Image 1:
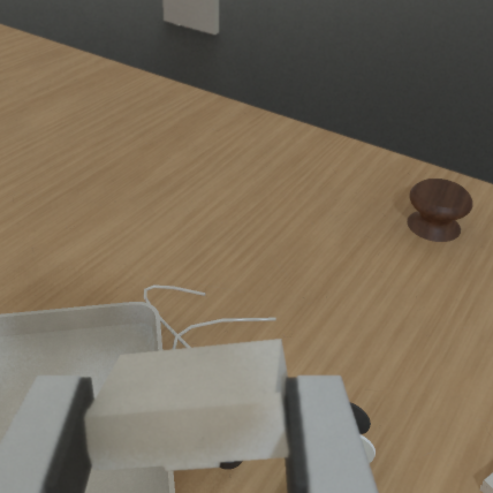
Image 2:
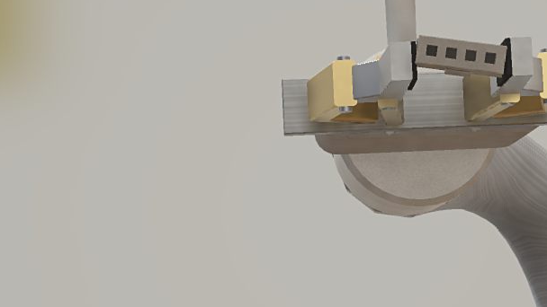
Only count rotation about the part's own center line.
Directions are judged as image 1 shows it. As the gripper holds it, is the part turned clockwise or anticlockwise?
anticlockwise
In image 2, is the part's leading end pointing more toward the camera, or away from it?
toward
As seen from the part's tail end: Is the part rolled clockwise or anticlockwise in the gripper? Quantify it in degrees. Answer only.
anticlockwise, 10 deg
